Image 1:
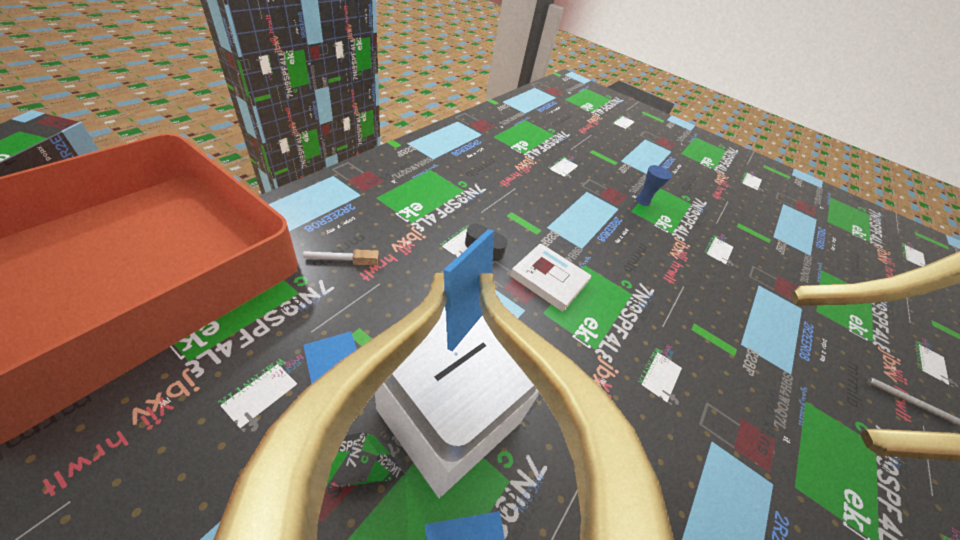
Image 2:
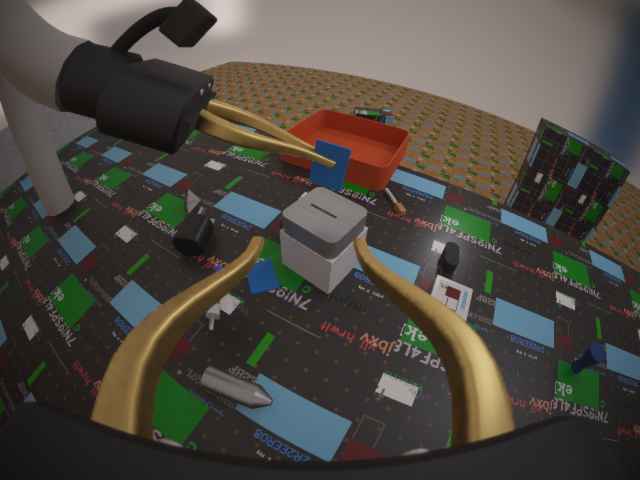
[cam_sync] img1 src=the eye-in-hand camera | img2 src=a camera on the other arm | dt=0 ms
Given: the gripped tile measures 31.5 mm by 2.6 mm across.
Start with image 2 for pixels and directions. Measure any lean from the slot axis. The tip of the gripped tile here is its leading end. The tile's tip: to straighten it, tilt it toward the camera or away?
Away, by 10°.

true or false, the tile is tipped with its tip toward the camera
true

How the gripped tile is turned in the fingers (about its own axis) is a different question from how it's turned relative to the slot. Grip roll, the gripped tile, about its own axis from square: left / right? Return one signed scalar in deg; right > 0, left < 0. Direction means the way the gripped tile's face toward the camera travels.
-31

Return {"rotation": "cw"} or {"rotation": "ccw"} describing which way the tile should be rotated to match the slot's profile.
{"rotation": "cw"}

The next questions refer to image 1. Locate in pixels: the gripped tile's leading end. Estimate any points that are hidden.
(470, 327)

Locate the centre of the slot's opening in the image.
(461, 360)

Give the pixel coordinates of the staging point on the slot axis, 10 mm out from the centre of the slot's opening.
(464, 350)

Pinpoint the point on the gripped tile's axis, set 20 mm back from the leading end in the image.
(470, 291)

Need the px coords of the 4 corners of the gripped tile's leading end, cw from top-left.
(485, 304), (490, 306), (452, 352), (447, 349)

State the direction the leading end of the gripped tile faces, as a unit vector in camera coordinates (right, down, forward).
[-0.02, 0.79, 0.61]

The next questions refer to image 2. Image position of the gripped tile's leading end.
(324, 186)

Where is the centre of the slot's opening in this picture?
(323, 210)

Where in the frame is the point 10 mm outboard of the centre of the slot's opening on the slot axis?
(323, 202)

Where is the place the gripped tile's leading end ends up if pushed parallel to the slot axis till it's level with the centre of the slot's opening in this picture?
(323, 210)

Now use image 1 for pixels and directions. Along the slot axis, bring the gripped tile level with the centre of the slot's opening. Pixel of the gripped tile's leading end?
(461, 360)
